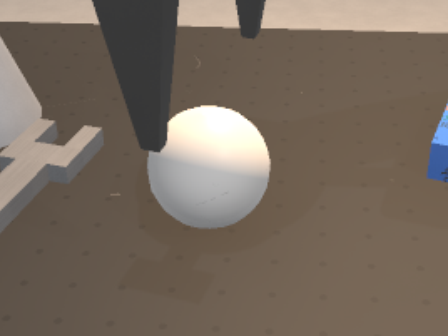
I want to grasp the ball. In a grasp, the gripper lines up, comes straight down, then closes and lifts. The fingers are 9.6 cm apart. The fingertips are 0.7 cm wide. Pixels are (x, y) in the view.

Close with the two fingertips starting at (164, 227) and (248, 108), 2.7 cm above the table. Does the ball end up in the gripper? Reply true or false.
true
